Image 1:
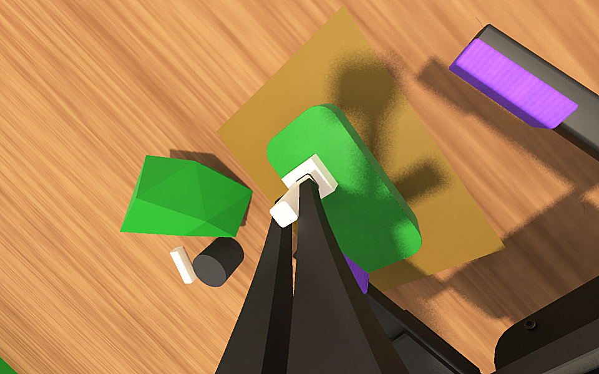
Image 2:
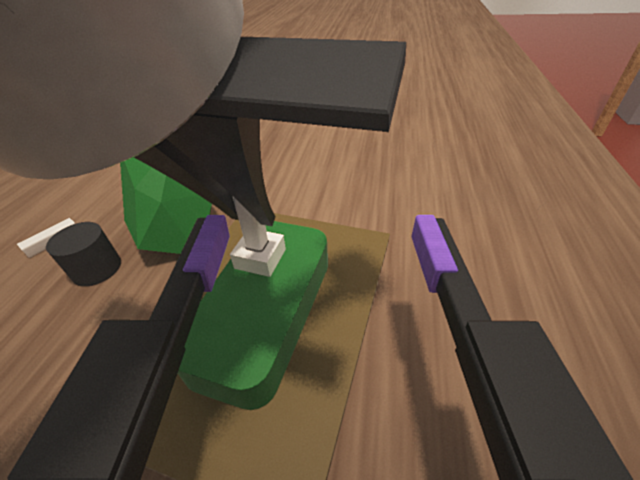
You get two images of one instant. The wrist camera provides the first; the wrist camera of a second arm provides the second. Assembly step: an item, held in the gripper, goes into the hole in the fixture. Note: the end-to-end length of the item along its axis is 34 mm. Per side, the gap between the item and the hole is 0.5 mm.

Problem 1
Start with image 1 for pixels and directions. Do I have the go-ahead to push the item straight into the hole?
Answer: Yes. It's lined up and straight, so push it straight in.
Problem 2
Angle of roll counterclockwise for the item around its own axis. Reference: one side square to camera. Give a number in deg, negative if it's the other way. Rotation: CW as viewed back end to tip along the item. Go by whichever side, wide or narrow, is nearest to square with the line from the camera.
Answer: -16
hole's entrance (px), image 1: [307, 184]
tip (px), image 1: [306, 185]
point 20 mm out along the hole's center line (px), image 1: [294, 199]
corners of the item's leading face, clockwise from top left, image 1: [294, 183], [308, 173], [319, 188], [305, 197]
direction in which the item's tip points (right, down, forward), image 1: [0.30, -0.35, 0.89]
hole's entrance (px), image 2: [257, 244]
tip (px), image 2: [257, 242]
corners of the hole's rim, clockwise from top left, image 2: [252, 236], [270, 239], [261, 253], [243, 249]
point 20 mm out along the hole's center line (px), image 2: [249, 214]
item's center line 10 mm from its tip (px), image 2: [253, 227]
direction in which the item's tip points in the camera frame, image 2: [0.04, 0.73, 0.69]
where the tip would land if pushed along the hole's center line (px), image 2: [257, 244]
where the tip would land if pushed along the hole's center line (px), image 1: [307, 184]
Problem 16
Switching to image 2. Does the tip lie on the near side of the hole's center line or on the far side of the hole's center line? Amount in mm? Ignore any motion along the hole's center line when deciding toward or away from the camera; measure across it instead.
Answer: 0.1 mm to the near side
